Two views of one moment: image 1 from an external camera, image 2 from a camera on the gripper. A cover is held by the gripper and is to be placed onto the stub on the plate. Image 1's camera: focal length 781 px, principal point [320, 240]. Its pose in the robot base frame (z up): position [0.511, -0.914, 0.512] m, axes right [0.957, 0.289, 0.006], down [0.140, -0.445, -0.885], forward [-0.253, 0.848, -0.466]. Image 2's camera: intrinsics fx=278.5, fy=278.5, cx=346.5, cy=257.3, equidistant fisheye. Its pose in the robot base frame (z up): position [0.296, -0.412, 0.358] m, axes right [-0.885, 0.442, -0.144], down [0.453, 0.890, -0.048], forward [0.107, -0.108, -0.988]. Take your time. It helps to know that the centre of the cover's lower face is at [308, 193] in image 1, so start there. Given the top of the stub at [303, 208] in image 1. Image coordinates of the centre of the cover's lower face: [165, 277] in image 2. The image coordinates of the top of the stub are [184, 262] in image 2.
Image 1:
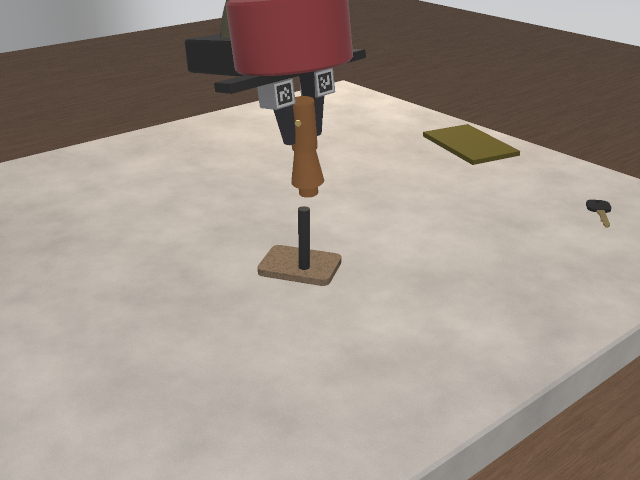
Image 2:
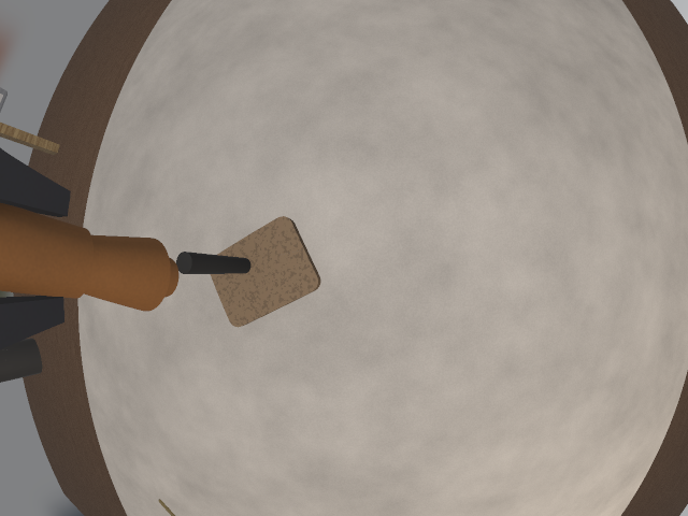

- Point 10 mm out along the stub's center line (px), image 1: [303, 195]
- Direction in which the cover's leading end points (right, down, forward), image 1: [0.07, 0.85, 0.53]
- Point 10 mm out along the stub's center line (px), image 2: [165, 261]
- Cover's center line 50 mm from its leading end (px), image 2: [27, 252]
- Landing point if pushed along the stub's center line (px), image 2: [184, 276]
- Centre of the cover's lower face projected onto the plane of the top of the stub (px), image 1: [308, 206]
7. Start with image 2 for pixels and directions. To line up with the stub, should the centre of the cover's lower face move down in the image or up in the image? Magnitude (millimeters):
Up, 5 mm
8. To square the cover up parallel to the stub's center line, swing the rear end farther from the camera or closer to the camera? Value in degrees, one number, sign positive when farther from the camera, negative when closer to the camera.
0
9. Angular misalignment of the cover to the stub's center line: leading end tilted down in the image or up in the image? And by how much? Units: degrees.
Down, 6 deg
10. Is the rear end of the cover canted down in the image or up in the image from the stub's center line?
Up
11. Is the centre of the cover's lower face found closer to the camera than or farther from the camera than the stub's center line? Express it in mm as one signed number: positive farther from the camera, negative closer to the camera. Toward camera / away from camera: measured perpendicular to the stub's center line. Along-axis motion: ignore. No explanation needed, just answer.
0
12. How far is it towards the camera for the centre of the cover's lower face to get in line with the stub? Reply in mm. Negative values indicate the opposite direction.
0
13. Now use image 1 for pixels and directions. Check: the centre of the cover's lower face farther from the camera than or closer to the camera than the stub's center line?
Farther
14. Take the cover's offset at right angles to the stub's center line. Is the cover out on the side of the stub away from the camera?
Yes
